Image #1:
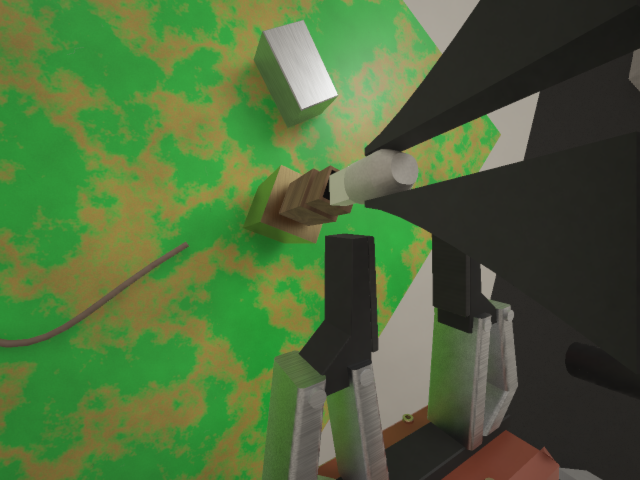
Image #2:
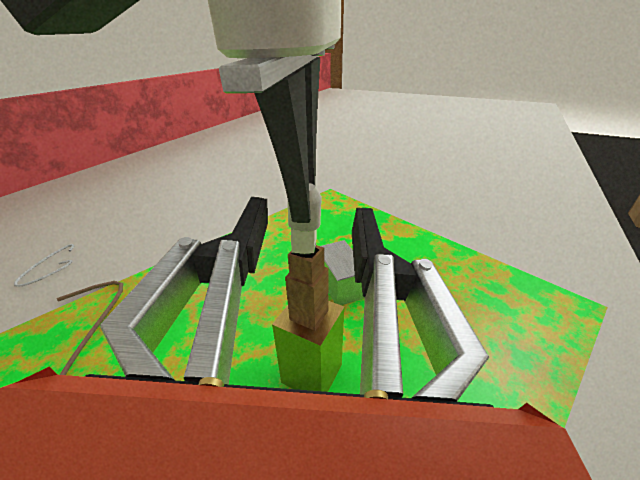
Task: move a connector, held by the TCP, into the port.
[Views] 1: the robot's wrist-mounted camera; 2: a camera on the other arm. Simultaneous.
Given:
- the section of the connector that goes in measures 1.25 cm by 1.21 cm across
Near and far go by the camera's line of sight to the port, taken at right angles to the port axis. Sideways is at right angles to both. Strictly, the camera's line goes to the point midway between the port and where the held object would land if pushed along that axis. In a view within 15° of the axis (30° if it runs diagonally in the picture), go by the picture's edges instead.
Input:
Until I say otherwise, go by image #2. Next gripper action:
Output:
Tilt the connector's tail end 3 degrees left, pivoting on its tip. Turn it 20 degrees clockwise, as seen from its tail end. Move the connector 1 mm right and 1 mm to the far side. Then push it straight in.
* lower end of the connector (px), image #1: (342, 191)
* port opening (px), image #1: (340, 189)
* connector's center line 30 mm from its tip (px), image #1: (388, 174)
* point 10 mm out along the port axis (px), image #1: (351, 185)
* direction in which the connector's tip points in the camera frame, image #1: [-0.43, 0.03, 0.90]
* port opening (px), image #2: (306, 250)
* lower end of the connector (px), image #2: (304, 247)
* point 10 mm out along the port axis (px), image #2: (305, 236)
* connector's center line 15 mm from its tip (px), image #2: (304, 225)
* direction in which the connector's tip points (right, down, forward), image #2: [-0.03, 0.83, 0.56]
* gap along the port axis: 3 mm
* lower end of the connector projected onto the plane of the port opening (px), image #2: (304, 252)
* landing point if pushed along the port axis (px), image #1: (339, 192)
